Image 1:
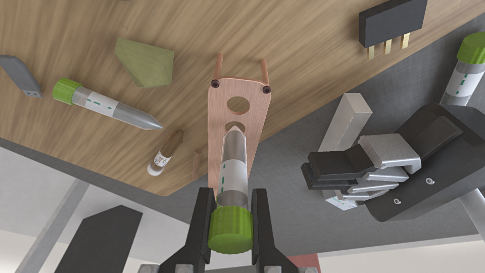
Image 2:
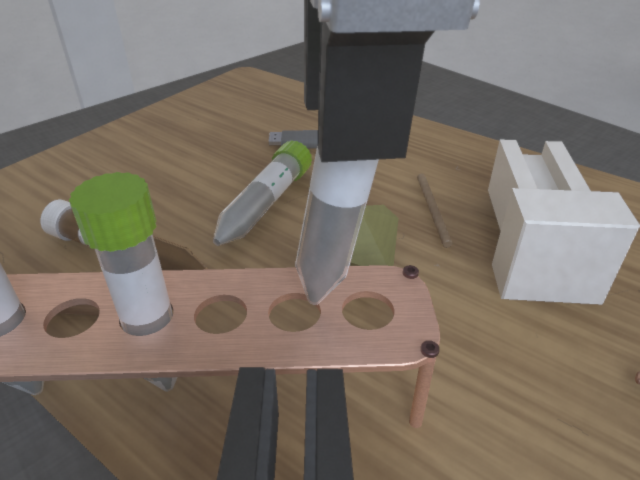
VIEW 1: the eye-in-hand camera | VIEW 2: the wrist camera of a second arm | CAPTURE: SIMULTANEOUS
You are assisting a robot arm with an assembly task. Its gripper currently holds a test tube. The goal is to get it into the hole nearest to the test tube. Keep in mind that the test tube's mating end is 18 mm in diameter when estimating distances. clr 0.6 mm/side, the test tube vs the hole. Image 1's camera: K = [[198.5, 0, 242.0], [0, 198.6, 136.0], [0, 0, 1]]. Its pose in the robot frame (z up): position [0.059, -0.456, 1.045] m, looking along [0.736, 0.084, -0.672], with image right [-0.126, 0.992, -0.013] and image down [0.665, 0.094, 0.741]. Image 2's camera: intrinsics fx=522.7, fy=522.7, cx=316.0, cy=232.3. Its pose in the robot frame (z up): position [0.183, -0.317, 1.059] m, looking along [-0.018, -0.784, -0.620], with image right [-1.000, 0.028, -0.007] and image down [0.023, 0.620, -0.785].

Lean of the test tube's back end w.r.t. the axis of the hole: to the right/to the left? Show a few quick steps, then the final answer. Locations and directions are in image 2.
Tip at (313, 300)
50 mm back along its center line: (340, 183)
If it were straight, that would be at (312, 182)
The difference has a component of 28.5 px to the right
At about 3.34 px/mm, that's 28.5 / 3.34 = 8.5 mm
Its back end leans asin(8.5 / 50) = 10° that way, so its tip points to the left
Final answer: right
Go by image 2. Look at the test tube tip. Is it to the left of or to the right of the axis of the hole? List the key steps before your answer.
Tip at (313, 300), hole at (294, 311)
Gap along the axis ≈ 5.3 mm
Pushed straight in, it lands at (314, 310)
Its miss has a component of 19.5 px to the right
Scale that way ≈ 2.75 px/mm
Offset = 19.5 / 2.75 = 7.1 mm
Final answer: right
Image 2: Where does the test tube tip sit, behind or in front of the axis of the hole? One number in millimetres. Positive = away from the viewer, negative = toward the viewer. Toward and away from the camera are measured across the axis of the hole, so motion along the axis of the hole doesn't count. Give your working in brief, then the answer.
Image 2: tip at (313, 300), hole at (294, 311)
Image 1: tip at (235, 127), hole at (234, 128)
Let g be the gap along the axis, d the offset away from image 2's camera, and s the offset to the right in image 2
s ≈ 7.1 mm
In image 2 it looks 3.6 mm out along the axis: 0.68 g + 0.73 d - 0.02 s = 3.6
In image 1 it looks 0.1 mm across the axis (right is positive): -1.0 d + 0.05 s = 0.1
Solving: g = 5.2 mm, d = 0.3 mm
Final answer: 0.3
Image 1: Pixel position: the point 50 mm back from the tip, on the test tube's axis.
(233, 171)
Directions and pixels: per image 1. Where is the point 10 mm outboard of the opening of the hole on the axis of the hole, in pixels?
(234, 137)
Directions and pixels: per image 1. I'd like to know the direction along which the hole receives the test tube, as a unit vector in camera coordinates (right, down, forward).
[0.01, -0.74, 0.67]
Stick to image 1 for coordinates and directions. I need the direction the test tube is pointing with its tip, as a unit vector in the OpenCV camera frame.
[-0.01, -0.62, 0.79]
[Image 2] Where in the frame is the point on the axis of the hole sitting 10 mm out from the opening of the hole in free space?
(293, 291)
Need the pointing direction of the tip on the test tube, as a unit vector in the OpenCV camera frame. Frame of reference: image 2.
[-0.16, 0.78, 0.61]
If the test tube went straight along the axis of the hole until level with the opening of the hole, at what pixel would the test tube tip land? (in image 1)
(235, 123)
